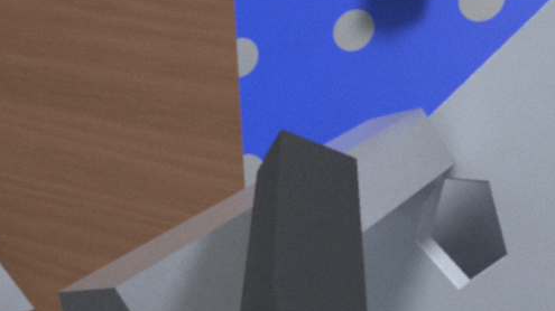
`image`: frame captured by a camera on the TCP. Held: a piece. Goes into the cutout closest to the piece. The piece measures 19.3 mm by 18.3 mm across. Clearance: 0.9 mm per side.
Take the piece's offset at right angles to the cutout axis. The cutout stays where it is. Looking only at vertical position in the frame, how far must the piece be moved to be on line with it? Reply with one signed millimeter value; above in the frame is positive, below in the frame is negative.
-15.4 mm

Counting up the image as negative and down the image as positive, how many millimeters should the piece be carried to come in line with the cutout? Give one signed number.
+15.4 mm

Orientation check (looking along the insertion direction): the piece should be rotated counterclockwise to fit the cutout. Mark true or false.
False

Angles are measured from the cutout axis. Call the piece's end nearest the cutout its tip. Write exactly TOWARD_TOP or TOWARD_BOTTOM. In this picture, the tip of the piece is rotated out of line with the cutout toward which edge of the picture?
TOWARD_TOP

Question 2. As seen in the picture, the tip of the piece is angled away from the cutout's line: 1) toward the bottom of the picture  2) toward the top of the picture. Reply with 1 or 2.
2

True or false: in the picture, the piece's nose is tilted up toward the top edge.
True

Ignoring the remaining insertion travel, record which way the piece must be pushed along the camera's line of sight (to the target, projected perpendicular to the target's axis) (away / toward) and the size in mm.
Toward, 7.1 mm

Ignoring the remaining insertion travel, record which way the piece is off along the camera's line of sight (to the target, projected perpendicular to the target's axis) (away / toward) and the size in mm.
Away, 7.1 mm

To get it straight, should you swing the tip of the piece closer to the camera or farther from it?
closer

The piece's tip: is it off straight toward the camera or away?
Away, by 10°.

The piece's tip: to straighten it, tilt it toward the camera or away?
Toward, by 10°.
